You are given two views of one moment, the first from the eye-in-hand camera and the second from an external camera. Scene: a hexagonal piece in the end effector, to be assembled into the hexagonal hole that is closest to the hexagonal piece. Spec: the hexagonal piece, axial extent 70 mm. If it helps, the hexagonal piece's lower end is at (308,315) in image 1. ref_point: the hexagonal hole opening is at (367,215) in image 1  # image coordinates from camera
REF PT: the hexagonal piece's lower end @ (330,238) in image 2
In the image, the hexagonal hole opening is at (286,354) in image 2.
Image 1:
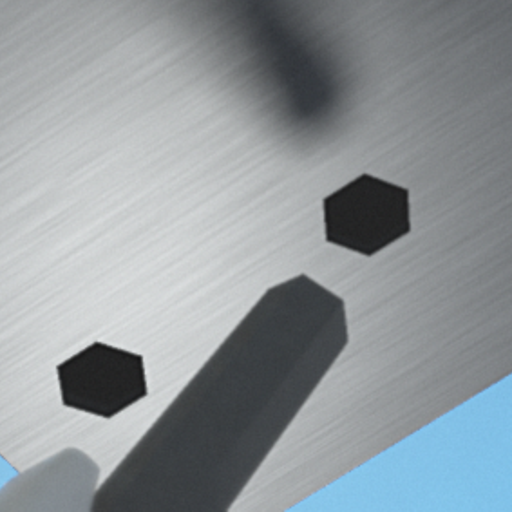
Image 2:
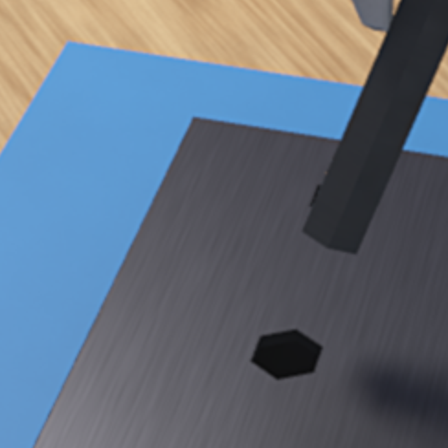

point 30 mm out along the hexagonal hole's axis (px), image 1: (394,361)
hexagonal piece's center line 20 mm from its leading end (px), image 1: (223,422)
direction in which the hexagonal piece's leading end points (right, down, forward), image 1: [0.35, -0.35, 0.87]
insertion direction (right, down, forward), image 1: [-0.15, -0.39, 0.91]
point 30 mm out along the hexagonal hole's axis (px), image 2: (286,220)
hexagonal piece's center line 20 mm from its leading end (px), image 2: (377,129)
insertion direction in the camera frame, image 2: [-0.02, 0.71, 0.71]
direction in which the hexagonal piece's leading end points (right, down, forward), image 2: [-0.38, 0.85, 0.38]
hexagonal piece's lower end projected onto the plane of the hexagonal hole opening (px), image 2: (328,332)
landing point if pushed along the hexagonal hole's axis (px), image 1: (297,213)
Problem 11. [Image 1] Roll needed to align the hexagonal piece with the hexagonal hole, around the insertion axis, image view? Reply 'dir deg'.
cw 3
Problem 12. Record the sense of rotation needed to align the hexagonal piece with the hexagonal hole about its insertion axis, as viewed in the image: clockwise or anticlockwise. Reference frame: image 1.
clockwise
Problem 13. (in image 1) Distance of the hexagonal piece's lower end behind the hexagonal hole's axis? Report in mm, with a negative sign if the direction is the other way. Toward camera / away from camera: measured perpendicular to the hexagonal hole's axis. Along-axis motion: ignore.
-1.9
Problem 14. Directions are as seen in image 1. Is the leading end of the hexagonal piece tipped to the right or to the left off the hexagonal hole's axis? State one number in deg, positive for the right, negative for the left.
29
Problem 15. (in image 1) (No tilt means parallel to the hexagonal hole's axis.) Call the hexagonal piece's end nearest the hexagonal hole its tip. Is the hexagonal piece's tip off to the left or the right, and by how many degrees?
The right, 29°
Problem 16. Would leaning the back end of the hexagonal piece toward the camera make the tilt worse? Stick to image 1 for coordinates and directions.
Yes
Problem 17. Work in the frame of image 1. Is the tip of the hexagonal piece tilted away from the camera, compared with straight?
Yes
